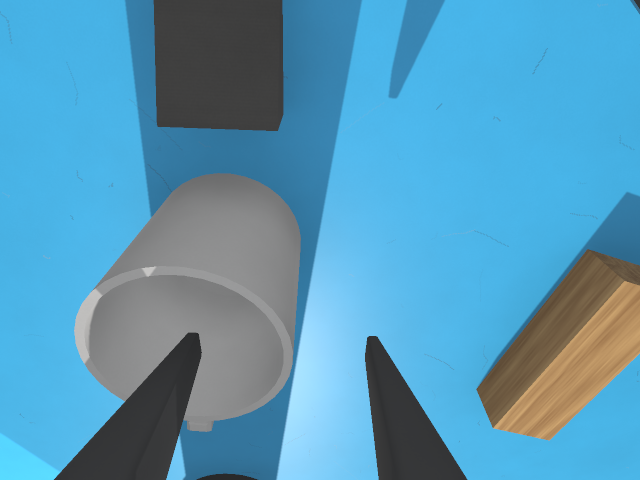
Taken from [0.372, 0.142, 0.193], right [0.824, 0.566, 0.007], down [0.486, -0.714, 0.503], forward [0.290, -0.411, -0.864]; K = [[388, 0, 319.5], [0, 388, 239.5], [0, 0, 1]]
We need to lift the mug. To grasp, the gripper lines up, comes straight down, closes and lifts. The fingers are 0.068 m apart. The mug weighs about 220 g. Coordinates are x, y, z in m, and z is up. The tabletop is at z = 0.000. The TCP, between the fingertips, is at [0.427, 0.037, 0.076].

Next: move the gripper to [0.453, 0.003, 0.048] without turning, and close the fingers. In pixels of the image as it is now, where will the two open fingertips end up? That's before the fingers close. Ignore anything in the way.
[229, 363] and [358, 365]

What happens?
A finger hits the mug on the way in.
